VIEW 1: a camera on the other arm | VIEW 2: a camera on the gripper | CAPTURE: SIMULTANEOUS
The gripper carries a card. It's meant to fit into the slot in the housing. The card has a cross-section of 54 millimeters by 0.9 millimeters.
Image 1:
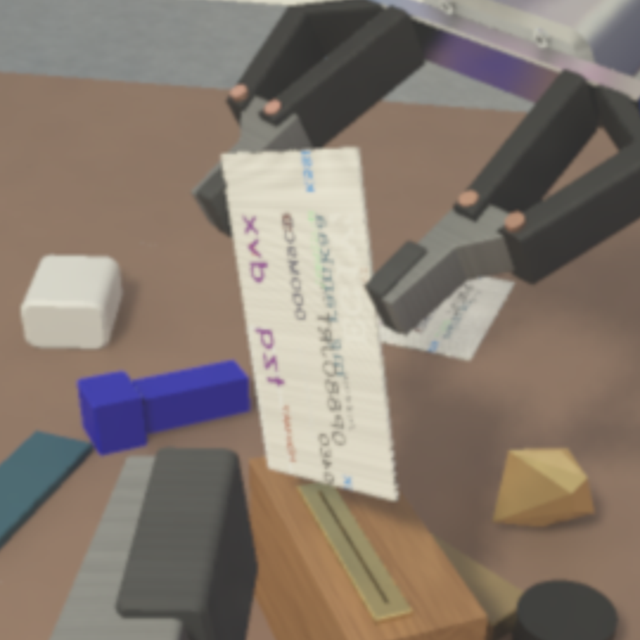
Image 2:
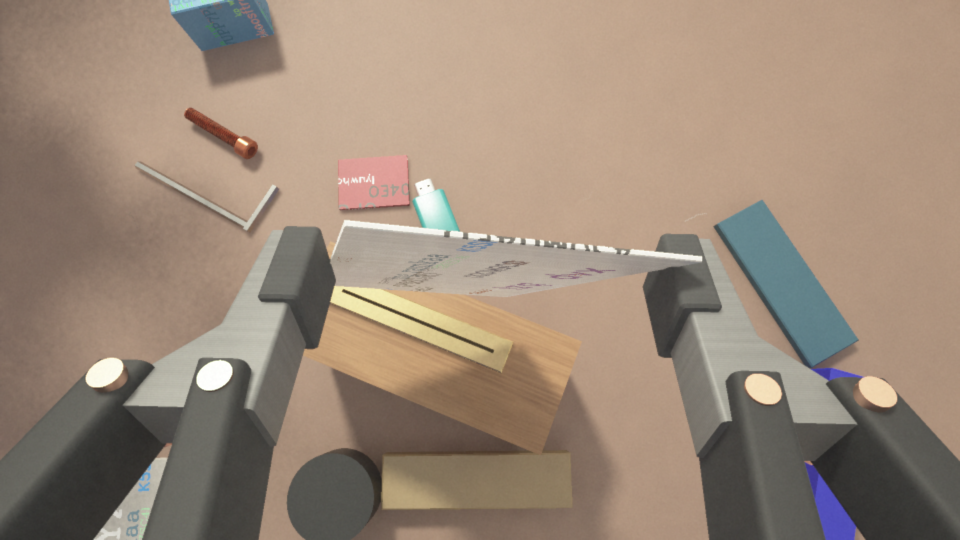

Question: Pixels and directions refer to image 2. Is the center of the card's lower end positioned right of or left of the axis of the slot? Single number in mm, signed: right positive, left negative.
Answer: +2.8
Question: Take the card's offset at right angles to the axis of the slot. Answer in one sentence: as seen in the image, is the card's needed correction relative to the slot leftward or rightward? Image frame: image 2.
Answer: Its needed correction is leftward.
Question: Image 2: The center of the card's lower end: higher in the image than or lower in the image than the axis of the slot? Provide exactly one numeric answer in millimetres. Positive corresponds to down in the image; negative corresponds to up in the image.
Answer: -6.1
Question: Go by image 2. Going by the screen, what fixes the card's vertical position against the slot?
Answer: Bring it lower
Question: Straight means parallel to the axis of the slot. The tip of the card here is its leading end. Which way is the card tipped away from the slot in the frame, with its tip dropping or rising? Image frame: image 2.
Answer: rising
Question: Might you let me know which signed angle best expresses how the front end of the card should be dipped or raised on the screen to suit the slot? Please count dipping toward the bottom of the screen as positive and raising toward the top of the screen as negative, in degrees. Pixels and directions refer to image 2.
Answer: +5°
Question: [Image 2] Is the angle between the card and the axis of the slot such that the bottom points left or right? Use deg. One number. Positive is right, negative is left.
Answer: -18
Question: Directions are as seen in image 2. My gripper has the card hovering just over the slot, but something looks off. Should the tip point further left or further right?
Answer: Further right.
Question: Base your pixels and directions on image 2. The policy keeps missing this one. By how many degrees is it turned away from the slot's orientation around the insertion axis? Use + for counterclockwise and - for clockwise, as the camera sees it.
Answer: 21°
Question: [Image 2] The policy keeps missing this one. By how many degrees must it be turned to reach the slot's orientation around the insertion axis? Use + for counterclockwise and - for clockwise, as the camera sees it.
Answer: -21°
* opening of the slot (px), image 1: [351, 544]
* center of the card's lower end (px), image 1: [330, 483]
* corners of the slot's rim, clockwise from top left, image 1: [318, 493], [322, 492], [388, 600], [384, 601]
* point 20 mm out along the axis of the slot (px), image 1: [353, 486]
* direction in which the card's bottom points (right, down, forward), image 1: [0.09, 0.93, 0.36]
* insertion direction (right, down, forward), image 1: [-0.08, 0.79, 0.61]
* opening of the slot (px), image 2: [416, 320]
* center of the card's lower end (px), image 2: [418, 290]
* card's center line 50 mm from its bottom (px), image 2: [468, 271]
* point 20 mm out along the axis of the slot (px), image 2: [408, 312]
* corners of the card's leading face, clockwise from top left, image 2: [326, 282], [500, 294], [500, 297], [326, 285]
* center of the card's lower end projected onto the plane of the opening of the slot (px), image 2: [425, 302]
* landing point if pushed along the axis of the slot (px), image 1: [328, 548]
